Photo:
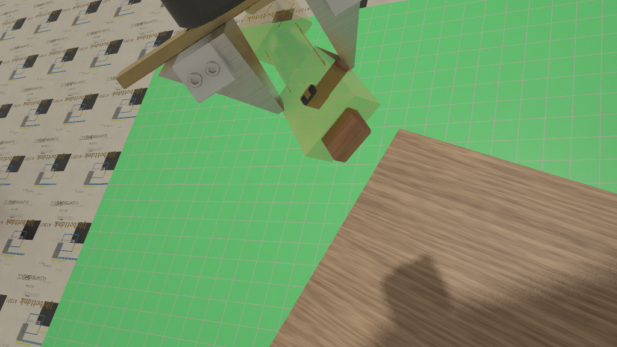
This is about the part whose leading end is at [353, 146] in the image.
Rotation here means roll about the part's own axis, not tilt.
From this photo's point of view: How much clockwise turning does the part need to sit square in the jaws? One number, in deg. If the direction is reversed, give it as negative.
25

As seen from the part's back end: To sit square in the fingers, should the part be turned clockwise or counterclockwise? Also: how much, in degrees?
25° counterclockwise

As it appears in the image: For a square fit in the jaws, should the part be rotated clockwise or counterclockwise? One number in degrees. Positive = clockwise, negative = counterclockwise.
25
